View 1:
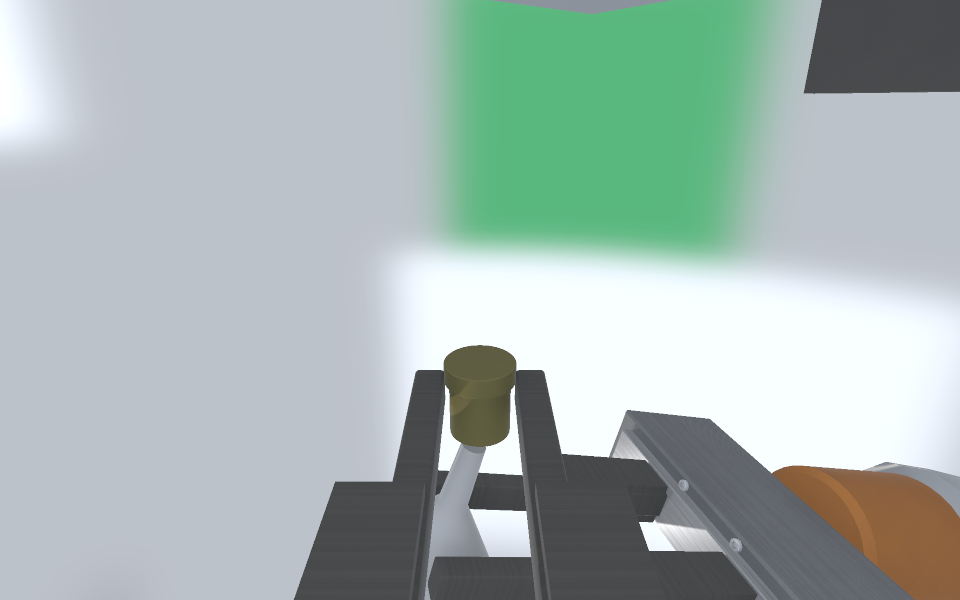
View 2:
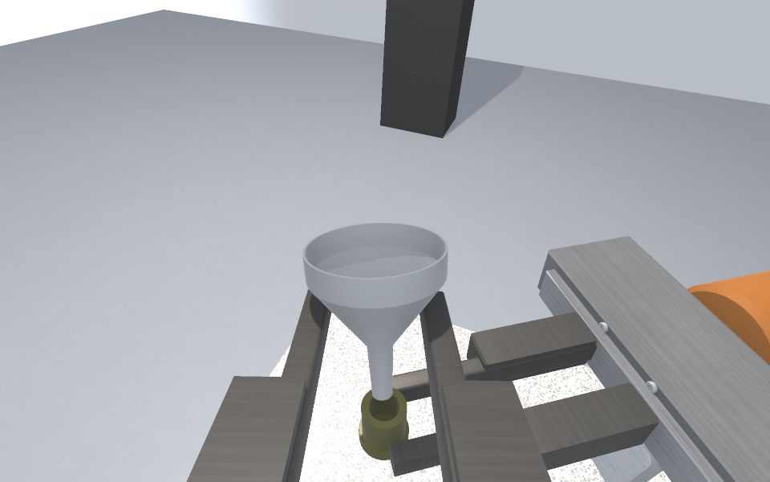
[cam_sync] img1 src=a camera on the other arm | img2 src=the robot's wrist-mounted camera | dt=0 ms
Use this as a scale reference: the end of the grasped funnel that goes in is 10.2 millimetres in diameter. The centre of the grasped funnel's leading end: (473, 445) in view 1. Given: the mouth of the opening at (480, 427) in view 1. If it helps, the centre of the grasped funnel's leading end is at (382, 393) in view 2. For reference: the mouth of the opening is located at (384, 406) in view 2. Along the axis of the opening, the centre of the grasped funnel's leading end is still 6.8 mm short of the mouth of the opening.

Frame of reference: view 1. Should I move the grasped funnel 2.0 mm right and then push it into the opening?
Not yet. Swing the grasped funnel's rear end 18 degrees right, pivoting on its tip. Then make that move, and slide it straight in.
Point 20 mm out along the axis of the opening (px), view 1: (480, 478)
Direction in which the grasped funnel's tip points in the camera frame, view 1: [0.30, -0.89, -0.34]
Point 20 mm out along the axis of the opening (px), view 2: (384, 378)
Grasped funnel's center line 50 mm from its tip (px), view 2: (377, 282)
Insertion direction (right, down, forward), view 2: [-0.01, 0.77, 0.63]
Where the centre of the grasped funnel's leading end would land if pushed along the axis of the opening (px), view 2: (382, 402)
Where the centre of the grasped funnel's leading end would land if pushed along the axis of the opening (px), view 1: (473, 427)
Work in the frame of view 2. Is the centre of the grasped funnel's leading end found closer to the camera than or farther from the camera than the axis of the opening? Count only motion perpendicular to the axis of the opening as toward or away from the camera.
Farther
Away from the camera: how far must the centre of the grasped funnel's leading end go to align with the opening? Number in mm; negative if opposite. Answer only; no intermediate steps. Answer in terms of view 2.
-1.8
